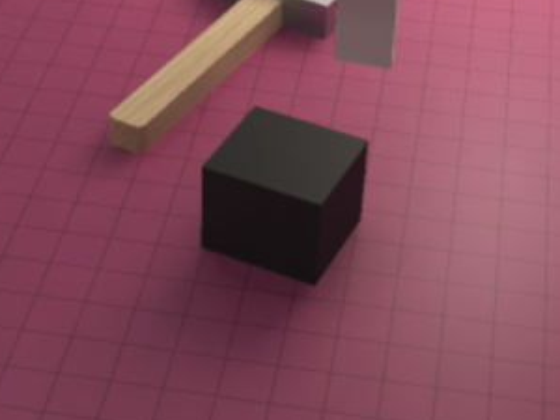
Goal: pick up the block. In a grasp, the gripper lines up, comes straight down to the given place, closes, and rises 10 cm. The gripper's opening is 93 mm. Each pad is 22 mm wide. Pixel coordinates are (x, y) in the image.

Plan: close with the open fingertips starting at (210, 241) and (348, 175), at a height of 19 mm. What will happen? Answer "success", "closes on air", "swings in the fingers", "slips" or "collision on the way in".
success
